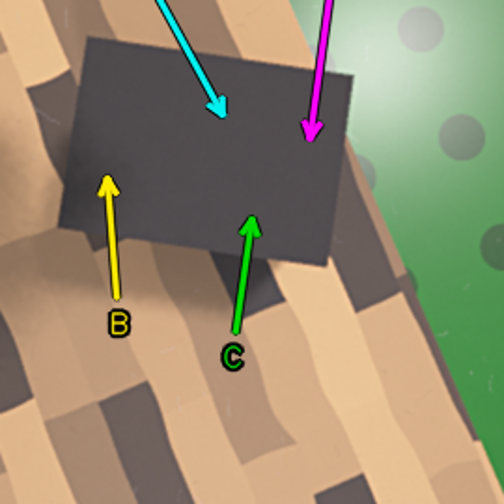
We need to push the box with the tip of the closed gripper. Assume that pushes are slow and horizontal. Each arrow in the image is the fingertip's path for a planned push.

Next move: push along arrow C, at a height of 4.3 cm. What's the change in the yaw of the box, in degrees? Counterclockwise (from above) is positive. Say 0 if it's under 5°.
10

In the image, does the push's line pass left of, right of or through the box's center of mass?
Right of it

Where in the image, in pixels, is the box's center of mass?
[206, 163]

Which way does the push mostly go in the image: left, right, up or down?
up

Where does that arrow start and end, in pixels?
From [235, 331] to [252, 219]
